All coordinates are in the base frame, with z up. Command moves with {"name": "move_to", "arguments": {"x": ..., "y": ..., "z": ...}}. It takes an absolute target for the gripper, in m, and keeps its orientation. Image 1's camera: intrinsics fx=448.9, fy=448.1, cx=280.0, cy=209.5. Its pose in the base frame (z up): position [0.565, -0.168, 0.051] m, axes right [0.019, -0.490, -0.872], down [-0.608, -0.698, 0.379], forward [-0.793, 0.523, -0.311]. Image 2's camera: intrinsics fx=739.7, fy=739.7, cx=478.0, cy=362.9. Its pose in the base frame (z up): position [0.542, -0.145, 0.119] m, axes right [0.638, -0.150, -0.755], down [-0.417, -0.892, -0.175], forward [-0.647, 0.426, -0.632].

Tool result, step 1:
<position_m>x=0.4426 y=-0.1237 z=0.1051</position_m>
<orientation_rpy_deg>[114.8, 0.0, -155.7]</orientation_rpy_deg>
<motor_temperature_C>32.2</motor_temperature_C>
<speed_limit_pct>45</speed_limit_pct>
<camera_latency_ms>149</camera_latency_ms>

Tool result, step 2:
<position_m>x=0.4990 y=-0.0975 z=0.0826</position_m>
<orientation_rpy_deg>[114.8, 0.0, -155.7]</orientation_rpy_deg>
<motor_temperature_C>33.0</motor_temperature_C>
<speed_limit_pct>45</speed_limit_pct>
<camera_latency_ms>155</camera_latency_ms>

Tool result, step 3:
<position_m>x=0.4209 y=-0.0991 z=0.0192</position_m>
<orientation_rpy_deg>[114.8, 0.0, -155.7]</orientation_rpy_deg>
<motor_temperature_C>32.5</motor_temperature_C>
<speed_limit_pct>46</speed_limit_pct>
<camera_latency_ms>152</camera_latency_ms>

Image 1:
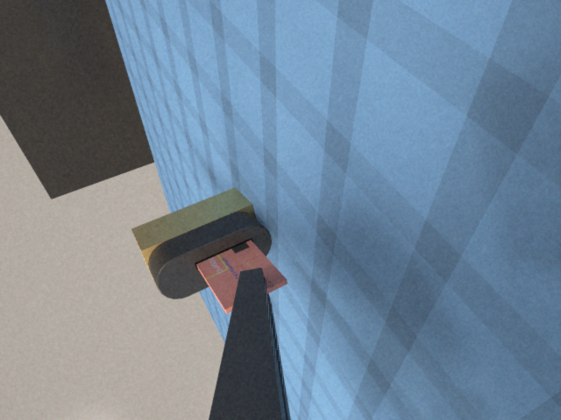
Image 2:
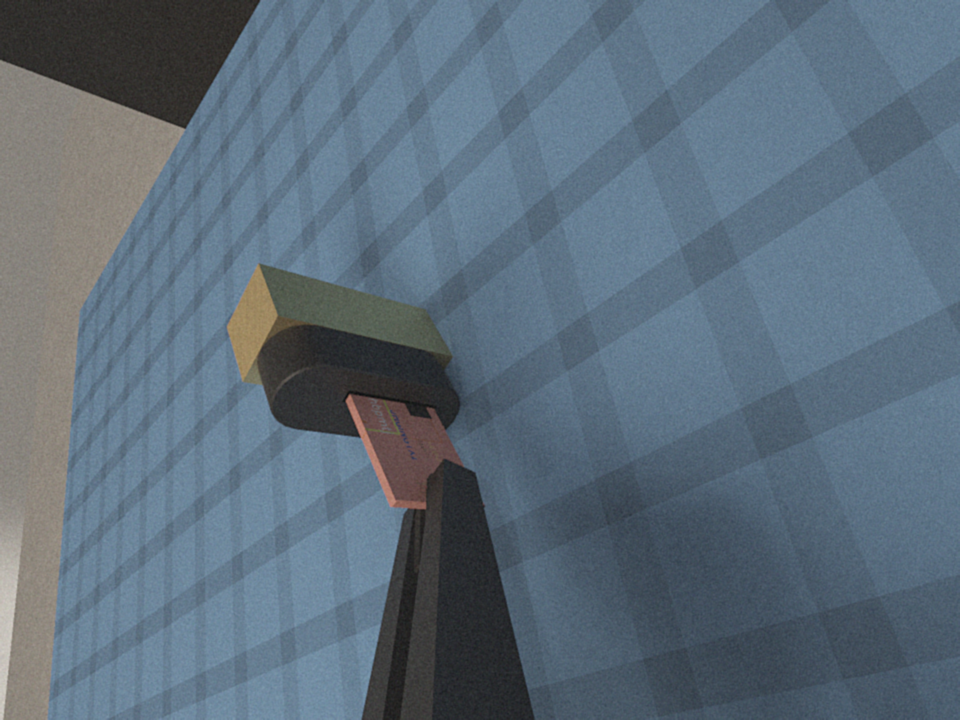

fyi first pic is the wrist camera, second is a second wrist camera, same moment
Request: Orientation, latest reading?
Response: [114.8, 0.0, -155.7]
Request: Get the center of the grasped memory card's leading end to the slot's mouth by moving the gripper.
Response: {"name": "move_to", "arguments": {"x": 0.4209, "y": -0.0989, "z": 0.0190}}
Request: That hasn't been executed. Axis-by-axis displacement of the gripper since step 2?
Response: x=-0.0781 y=-0.0016 z=-0.0634
